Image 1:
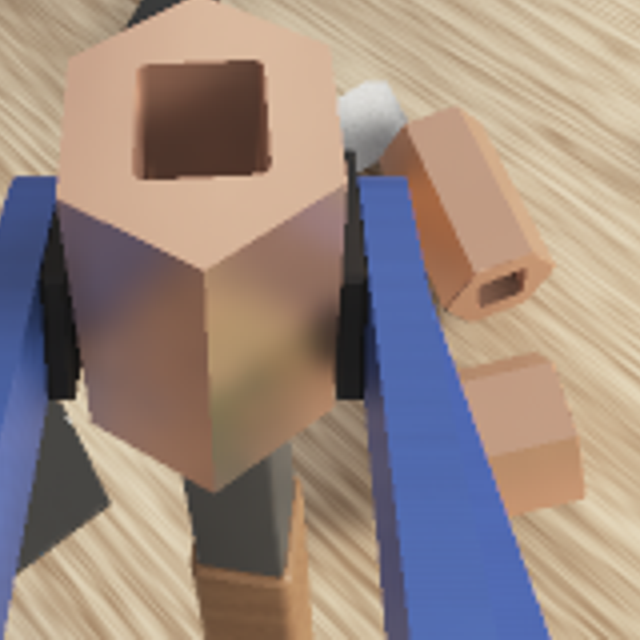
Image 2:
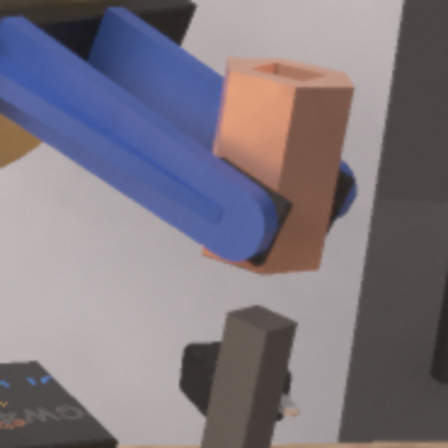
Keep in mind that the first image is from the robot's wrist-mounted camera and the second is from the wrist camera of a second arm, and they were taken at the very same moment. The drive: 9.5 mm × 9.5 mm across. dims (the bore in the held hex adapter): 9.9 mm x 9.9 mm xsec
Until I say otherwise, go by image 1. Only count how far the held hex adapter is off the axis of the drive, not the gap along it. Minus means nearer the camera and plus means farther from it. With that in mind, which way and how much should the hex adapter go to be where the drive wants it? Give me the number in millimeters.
+3.5 mm
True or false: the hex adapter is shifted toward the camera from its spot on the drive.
True
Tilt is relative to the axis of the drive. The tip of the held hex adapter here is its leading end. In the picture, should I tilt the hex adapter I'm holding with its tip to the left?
No
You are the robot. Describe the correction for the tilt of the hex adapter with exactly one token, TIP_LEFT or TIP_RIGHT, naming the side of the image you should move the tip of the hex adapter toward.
TIP_RIGHT
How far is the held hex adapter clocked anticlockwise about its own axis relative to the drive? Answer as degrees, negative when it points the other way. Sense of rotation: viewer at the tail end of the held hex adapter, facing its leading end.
12.3
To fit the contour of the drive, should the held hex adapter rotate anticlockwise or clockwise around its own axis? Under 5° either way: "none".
Clockwise
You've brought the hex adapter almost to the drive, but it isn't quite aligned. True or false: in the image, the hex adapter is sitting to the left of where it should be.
True
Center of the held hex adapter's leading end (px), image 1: (210,346)
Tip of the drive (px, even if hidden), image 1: (226,369)
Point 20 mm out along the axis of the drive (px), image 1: (211,250)
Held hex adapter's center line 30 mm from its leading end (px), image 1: (201,135)
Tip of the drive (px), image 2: (262,317)
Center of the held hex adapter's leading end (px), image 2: (258,251)
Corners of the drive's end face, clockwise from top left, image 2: (225,312), (258,304), (299,323), (266,331)
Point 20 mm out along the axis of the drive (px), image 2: (284,210)
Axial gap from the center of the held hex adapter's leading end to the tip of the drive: 11.2 mm
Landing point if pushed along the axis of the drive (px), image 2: (246,310)
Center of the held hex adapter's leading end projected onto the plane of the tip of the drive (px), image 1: (220,410)
